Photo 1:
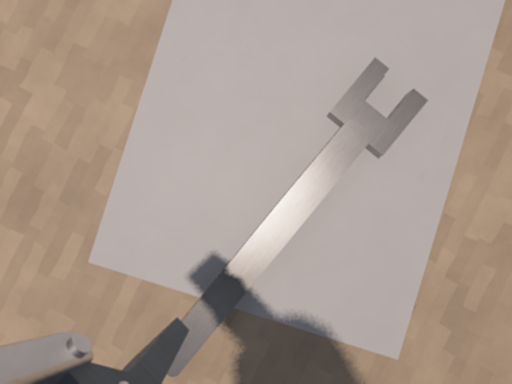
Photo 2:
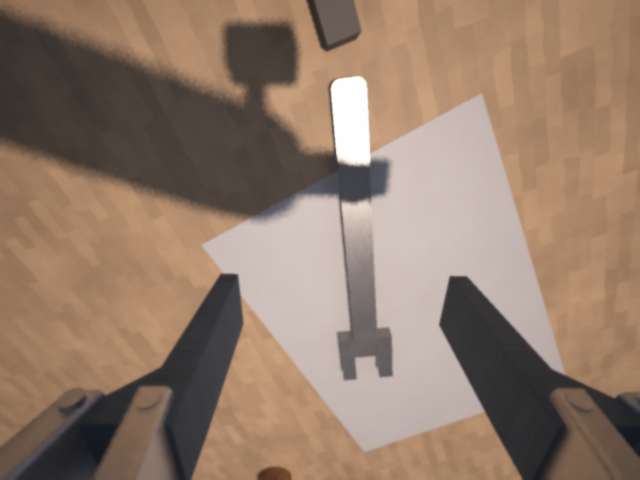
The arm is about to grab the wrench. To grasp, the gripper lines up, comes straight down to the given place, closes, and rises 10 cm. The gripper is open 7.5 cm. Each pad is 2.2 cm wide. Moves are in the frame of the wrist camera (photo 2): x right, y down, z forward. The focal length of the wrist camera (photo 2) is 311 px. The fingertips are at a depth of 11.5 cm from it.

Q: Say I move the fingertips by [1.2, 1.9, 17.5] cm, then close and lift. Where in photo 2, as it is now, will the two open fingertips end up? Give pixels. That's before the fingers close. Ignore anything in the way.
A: [301, 284] and [381, 285]

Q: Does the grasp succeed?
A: Yes

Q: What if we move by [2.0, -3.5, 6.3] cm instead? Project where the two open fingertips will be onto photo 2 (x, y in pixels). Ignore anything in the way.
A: [304, 217] and [435, 219]

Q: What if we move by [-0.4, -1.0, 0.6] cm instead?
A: [233, 270] and [426, 271]

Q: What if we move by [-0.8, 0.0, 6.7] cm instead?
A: [256, 277] and [383, 278]

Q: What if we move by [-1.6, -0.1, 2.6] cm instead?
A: [219, 287] and [384, 288]
